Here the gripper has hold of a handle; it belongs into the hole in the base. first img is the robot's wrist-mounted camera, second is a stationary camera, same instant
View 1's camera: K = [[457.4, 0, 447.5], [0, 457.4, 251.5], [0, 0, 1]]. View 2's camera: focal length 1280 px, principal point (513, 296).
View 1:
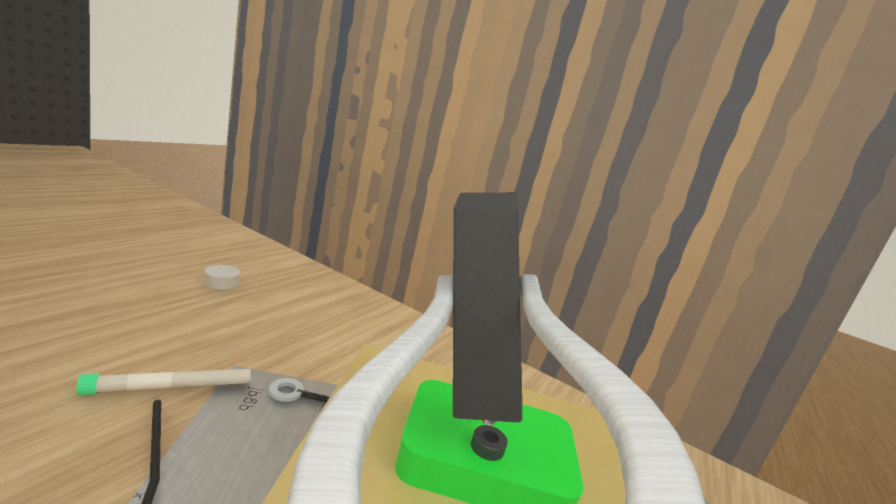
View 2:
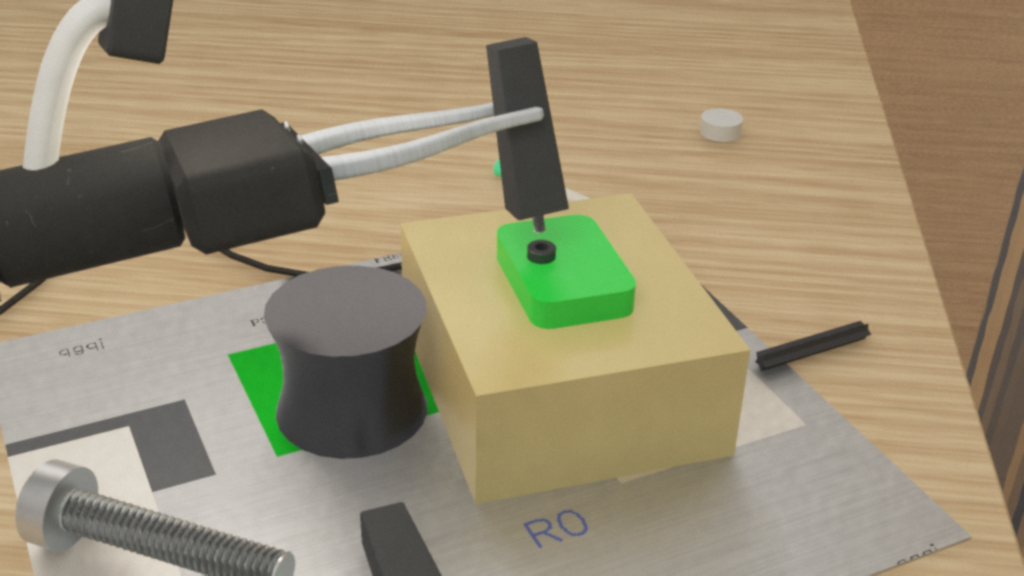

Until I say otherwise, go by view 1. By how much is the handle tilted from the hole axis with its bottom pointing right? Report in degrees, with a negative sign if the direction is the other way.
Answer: 13.8
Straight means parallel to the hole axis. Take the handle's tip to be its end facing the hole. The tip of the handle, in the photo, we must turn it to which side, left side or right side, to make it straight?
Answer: left
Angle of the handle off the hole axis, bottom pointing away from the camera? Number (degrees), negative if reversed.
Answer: 8.4
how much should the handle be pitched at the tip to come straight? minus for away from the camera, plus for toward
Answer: +8.4°
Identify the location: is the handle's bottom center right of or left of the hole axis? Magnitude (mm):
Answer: 3 mm left
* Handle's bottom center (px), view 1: (489, 420)
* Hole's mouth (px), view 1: (491, 436)
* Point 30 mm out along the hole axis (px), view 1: (510, 374)
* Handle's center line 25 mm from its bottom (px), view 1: (488, 369)
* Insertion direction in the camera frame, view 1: [-0.23, 0.93, 0.30]
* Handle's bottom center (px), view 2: (540, 231)
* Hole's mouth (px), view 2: (541, 246)
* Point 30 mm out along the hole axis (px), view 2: (543, 192)
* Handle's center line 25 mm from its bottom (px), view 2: (532, 182)
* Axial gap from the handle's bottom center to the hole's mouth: 7 mm
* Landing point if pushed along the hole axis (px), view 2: (539, 243)
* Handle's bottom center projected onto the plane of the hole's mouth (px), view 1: (484, 434)
